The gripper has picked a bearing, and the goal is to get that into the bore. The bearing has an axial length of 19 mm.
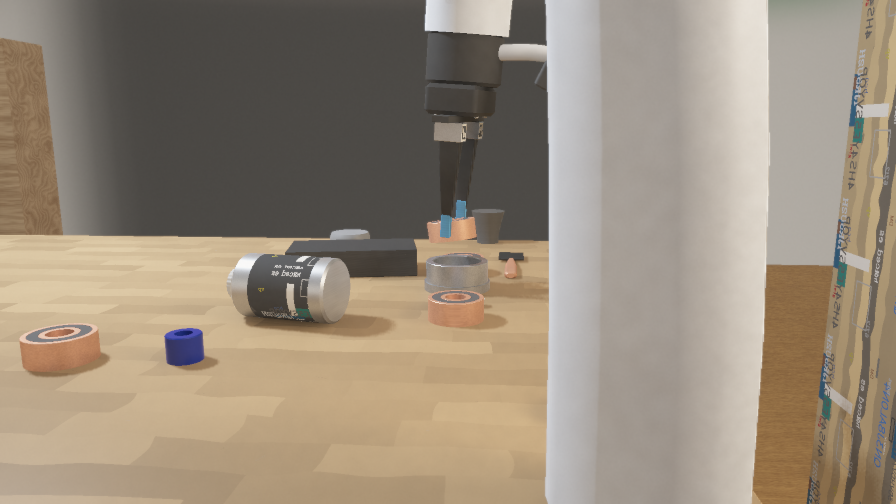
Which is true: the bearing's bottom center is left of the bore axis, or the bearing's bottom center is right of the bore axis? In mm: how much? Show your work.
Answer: Bottom at (453,239), bore at (457,260)
Gap along the axis ≈ 20.9 mm
Pushed straight in, it lands at (453,260)
Its miss has a component of 4.1 px left
Scale that way ≈ 1.01 px/mm
Offset = 4.1 / 1.01 = 4.1 mm
Answer: 4.1 mm left
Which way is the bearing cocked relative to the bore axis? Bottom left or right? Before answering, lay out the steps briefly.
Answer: Bottom at (453,239)
10 mm back along its center line: (451,229)
If it were straight, that would be at (453,229)
The difference has a component of 1.2 px left
At about 1.02 px/mm, that's 1.2 / 1.02 = 1.2 mm
Its tail end leans asin(1.2 / 10) = 7° that way, so its bottom points right
Answer: Right
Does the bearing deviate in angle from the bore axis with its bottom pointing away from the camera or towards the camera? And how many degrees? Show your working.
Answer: If it were straight, the bearing would be seen about 80° from end-on
It's seen about 85° from end-on
Its tail end leans 85 - 80 = 5° away from the camera, so its bottom points towards the camera
Answer: 5 degrees towards
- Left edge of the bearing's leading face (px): (429,242)
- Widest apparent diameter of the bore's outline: 48 px
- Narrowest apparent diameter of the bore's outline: 9 px
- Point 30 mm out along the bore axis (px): (457,230)
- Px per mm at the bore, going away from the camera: 0.2
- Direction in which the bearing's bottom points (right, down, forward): [0.12, 0.99, 0.10]
